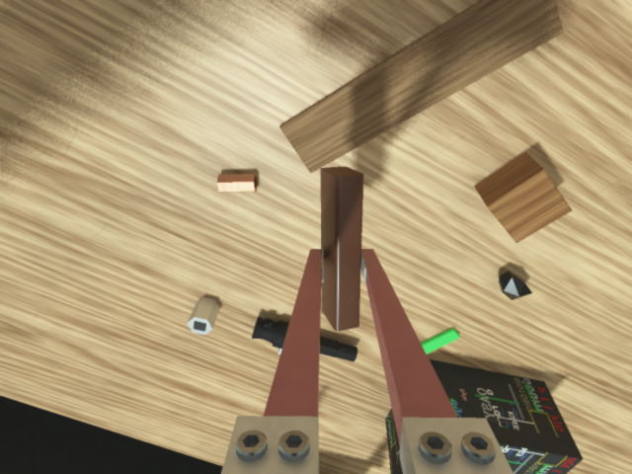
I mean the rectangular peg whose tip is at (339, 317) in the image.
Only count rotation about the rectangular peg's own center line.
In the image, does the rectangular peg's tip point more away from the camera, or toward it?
away

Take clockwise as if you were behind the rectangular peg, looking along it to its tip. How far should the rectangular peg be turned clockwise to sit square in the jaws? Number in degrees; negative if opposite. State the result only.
19.2
